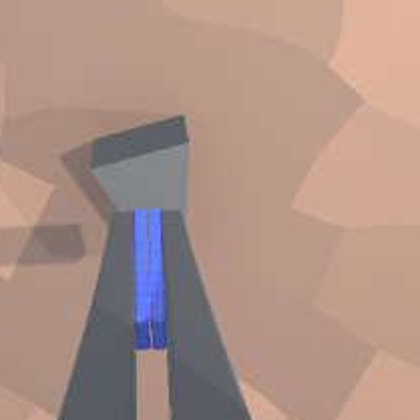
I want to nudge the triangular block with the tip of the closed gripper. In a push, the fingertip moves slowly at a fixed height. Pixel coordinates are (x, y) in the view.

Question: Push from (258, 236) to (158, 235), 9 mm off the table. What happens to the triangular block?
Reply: It slides, and turns clockwise by about 30° (seen from above).
